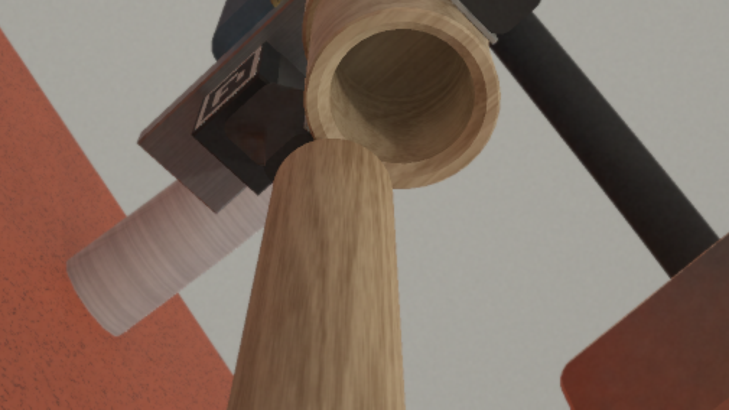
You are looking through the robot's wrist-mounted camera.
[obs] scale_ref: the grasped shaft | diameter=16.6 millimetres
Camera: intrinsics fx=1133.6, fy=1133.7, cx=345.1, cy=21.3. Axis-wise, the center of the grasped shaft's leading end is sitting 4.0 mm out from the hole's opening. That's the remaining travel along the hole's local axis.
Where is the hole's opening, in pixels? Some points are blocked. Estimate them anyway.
(402, 101)
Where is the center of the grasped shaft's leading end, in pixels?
(332, 195)
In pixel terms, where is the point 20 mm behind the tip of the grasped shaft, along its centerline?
(327, 261)
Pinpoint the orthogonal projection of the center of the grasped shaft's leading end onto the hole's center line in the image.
(403, 113)
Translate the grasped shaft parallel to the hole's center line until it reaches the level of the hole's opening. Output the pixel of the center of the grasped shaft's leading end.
(333, 181)
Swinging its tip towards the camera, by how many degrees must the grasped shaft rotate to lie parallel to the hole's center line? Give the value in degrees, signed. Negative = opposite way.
4.4
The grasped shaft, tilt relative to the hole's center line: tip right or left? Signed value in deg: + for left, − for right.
-0.4
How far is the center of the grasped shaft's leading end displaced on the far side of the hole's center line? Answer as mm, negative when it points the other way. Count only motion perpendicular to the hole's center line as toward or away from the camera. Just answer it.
11.9
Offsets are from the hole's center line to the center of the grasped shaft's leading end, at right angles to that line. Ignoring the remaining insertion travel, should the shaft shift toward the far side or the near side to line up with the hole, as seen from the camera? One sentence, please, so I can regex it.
It should shift toward the near side.
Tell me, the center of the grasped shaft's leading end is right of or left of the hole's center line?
left
